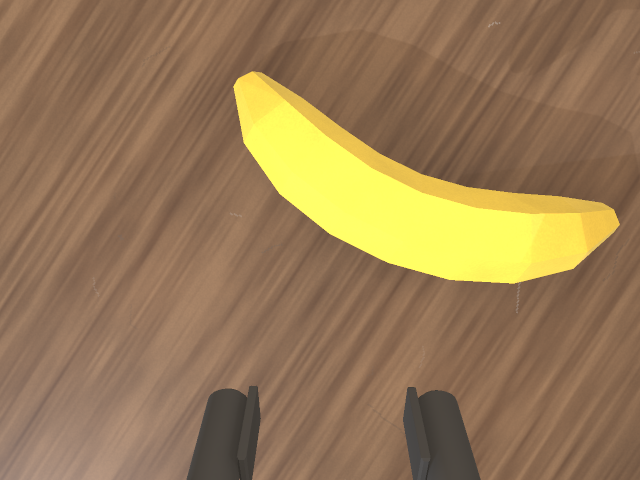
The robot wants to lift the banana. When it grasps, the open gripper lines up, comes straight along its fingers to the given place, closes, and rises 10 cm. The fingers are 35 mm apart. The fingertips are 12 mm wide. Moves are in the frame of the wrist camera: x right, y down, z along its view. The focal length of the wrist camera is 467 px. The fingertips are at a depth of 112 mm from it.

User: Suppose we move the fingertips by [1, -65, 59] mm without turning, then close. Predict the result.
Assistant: A finger hits the banana on the way in.

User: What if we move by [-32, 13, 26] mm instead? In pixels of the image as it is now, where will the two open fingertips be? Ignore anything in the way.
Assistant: [163, 413] and [281, 414]

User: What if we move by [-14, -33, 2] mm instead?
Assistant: [201, 266] and [344, 267]

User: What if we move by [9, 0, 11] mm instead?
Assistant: [300, 386] and [432, 387]

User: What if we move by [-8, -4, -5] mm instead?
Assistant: [223, 392] and [374, 393]

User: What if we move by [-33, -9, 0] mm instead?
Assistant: [122, 365] and [267, 366]

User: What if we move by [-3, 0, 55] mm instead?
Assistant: [270, 348] and [368, 349]

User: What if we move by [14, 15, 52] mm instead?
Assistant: [318, 394] and [417, 395]
